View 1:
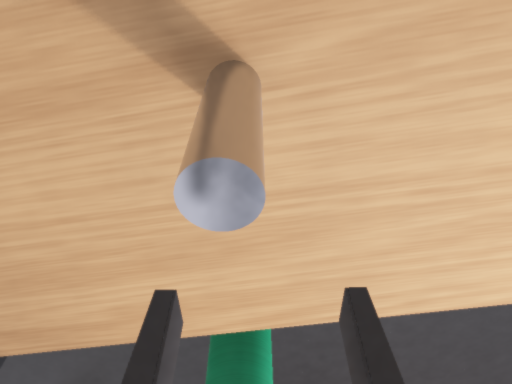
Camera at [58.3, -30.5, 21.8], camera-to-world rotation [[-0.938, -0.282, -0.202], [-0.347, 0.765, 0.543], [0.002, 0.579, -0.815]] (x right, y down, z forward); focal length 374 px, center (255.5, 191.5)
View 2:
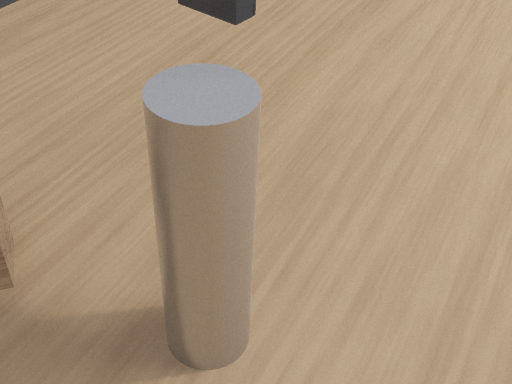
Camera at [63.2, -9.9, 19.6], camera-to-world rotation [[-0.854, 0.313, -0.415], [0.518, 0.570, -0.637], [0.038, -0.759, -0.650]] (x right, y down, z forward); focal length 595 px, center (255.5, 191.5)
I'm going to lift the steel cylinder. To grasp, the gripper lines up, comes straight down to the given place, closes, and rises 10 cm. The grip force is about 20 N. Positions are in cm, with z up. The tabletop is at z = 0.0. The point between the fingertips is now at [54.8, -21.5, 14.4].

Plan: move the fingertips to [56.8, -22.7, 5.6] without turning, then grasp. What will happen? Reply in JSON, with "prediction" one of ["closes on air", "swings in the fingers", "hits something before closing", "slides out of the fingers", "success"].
{"prediction": "success"}

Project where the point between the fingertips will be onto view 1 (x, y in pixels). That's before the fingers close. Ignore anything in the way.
[228, 128]
